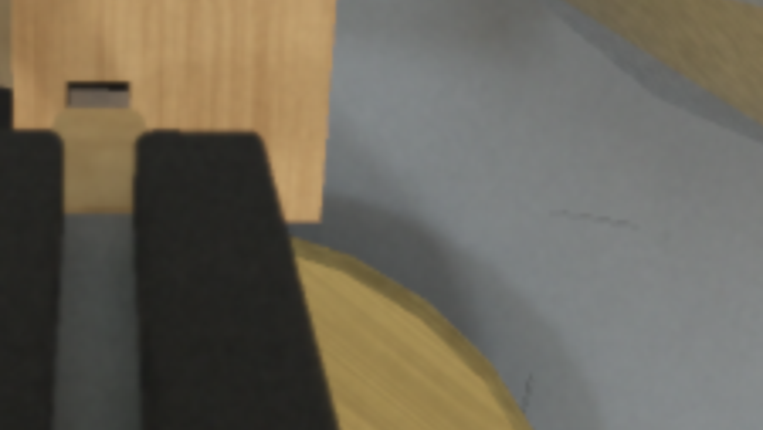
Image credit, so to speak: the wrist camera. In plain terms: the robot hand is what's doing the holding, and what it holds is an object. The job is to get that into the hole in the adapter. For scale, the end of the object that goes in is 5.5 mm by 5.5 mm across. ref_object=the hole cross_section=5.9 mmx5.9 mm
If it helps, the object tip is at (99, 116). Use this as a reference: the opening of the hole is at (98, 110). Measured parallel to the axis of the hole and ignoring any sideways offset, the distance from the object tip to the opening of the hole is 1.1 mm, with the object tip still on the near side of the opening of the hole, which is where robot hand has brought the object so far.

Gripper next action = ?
It's lined up and straight, so slide it straight in.
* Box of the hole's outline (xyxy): [66, 81, 130, 139]
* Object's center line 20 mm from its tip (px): (98, 216)
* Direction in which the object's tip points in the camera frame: [0.00, -0.37, 0.93]
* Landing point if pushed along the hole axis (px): (99, 111)
